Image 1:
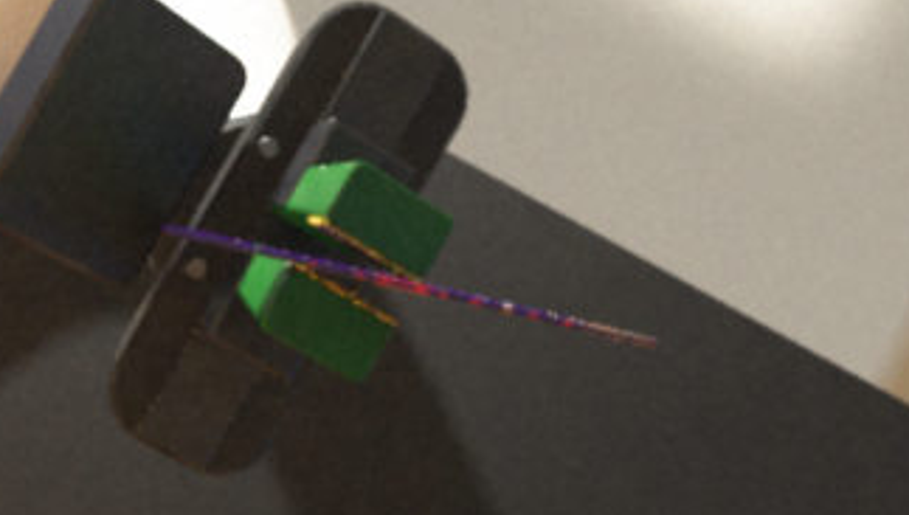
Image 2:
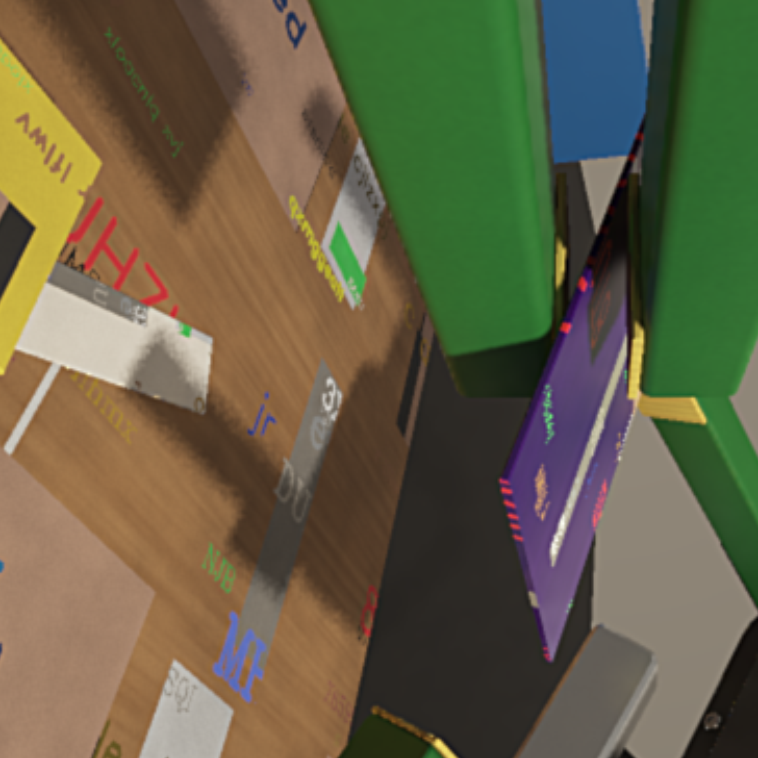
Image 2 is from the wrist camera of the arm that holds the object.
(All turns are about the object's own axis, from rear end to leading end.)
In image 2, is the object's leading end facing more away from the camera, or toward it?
away

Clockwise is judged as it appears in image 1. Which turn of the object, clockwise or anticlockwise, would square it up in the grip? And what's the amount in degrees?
clockwise, 18 degrees

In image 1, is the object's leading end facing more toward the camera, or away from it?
toward
